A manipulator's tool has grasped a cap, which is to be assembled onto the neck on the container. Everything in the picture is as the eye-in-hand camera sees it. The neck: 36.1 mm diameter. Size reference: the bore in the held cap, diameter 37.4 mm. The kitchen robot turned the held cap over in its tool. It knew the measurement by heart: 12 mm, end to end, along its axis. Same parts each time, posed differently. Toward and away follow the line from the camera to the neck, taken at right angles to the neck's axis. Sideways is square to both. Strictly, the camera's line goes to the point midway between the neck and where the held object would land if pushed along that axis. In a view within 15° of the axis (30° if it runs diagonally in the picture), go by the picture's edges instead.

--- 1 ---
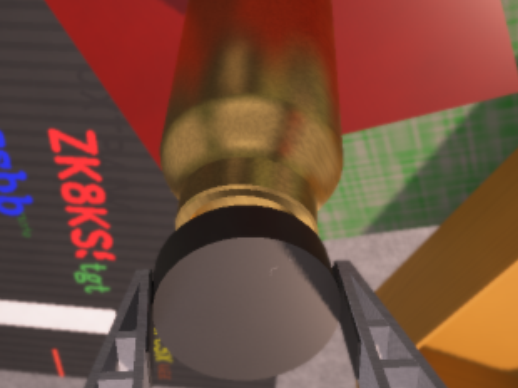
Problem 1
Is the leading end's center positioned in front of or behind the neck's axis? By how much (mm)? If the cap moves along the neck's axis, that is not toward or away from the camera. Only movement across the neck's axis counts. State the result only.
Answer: In front, 4 mm

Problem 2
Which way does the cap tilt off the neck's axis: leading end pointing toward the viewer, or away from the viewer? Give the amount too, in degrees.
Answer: Away, 15°

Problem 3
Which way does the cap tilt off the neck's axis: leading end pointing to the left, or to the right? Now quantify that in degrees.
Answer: Left, 7°

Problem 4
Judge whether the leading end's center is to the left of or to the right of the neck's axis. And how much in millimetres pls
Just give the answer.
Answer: 0 mm
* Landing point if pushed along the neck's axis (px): (245, 223)

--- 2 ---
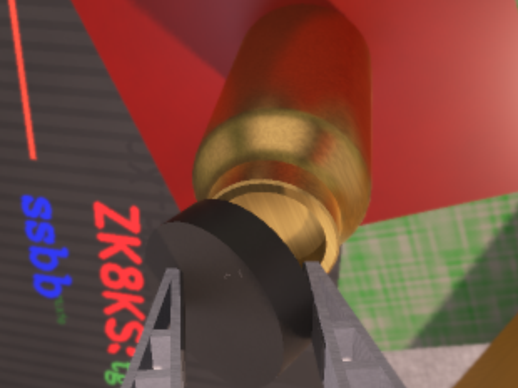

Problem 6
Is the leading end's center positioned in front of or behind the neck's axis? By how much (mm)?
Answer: In front, 3 mm

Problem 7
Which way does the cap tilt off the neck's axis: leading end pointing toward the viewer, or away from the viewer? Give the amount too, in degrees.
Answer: Toward, 6°

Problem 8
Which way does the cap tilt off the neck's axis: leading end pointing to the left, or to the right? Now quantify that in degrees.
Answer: Right, 30°

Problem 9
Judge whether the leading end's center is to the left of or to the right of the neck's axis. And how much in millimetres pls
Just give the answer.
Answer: Left, 4 mm
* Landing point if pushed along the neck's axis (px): (254, 227)

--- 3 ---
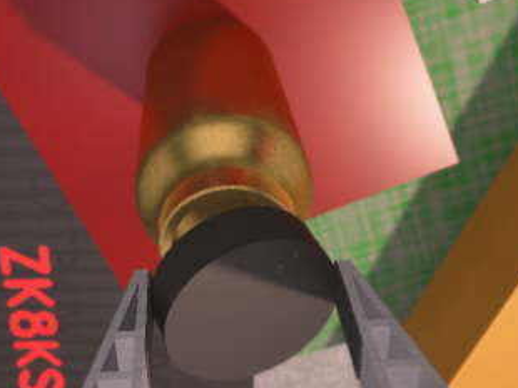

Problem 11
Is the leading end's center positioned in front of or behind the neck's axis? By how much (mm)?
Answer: In front, 2 mm

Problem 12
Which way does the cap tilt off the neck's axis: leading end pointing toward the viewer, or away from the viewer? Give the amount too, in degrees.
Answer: Toward, 8°

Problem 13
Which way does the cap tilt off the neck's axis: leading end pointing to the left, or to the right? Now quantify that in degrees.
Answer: Left, 16°

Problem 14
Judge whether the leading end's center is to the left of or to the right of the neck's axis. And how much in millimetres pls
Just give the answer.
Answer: 0 mm
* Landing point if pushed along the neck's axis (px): (230, 240)

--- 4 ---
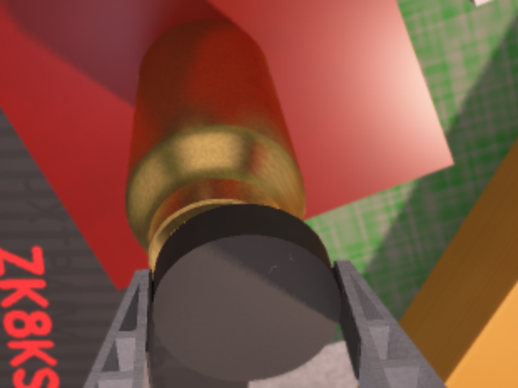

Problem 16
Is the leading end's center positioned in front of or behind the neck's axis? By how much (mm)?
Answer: In front, 4 mm

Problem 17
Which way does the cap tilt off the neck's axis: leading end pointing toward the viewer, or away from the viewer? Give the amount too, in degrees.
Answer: 0°

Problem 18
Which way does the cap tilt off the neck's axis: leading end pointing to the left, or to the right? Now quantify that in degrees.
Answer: 0°

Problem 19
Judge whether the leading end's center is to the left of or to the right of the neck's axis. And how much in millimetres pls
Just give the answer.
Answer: Right, 5 mm
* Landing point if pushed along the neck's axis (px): (237, 246)

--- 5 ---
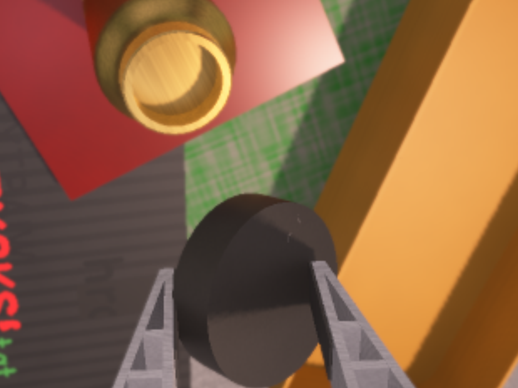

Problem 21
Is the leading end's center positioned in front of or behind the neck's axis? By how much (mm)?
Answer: Behind, 19 mm

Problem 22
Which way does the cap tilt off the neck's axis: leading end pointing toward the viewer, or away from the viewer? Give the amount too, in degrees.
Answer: Away, 2°

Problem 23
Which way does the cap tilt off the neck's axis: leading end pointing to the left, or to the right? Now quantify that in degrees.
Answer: Left, 33°
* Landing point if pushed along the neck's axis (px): (182, 138)

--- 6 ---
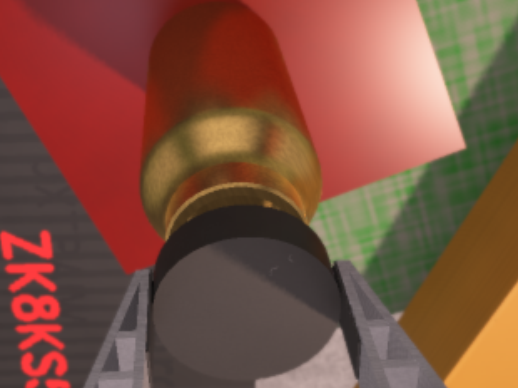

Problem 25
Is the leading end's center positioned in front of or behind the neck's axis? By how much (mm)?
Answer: 0 mm

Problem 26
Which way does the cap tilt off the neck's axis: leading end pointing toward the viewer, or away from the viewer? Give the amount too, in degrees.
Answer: 0°

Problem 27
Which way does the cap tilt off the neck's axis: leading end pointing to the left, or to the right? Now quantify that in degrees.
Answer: 0°

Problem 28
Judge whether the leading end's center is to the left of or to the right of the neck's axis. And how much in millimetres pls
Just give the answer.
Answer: 0 mm
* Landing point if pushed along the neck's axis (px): (237, 245)
